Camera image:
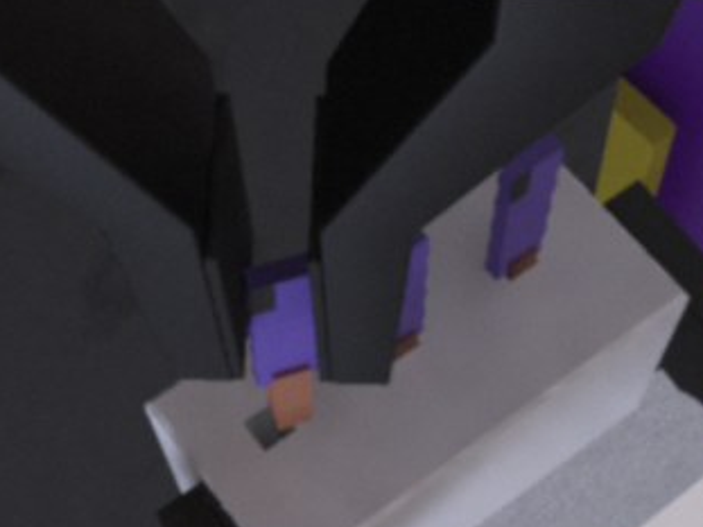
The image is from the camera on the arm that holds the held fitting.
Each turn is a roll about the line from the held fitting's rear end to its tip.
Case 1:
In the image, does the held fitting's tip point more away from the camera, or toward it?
Away

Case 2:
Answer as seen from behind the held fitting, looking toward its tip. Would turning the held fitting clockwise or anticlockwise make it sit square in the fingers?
Clockwise

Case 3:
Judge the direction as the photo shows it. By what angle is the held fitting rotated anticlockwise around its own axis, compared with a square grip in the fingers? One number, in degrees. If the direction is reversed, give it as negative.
20.7

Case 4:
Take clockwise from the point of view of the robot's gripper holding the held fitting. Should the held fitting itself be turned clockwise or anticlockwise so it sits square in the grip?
Clockwise
